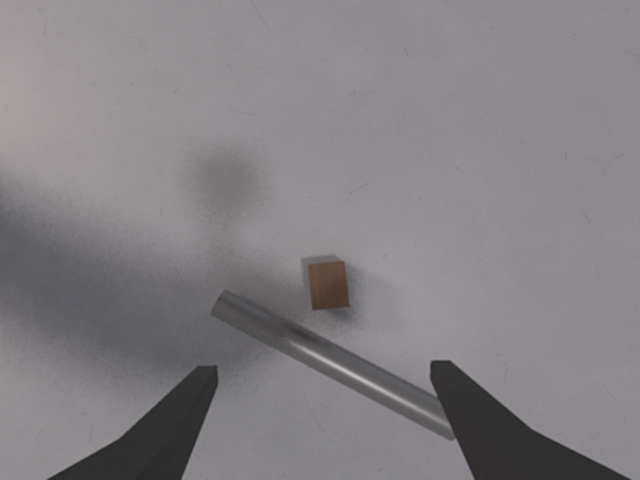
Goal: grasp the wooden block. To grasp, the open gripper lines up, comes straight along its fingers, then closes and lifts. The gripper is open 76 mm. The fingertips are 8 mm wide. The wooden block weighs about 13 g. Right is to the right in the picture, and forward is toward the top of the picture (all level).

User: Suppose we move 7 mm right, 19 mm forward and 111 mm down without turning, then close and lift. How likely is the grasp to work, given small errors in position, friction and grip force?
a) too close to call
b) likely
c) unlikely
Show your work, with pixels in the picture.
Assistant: Open fingertips: [276, 289] and [388, 286]
Their height above the table: 21 mm
Way in: clear.
The fingers overlap it by 9 mm from their tips.
Width at the pads: 24 mm
Once gripped, the pads press on it head-on.
Weight: about 13 g
Center of mass: [328, 284]
The pads can hold that.
Answer: b

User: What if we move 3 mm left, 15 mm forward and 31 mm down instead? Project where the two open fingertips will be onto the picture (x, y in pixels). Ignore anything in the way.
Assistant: [231, 317] and [401, 313]

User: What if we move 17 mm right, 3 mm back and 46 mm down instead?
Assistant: [279, 348] and [434, 344]

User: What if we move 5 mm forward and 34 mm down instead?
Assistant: [240, 337] and [406, 333]

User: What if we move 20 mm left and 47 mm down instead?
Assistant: [205, 341] and [359, 337]

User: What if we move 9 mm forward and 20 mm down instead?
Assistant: [232, 335] and [415, 331]

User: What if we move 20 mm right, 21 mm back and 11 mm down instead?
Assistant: [277, 419] and [473, 415]
